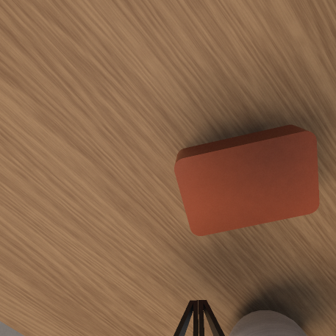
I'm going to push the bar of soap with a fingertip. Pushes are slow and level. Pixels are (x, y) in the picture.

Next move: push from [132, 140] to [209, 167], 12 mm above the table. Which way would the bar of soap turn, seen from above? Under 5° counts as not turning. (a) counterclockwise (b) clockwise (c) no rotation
c
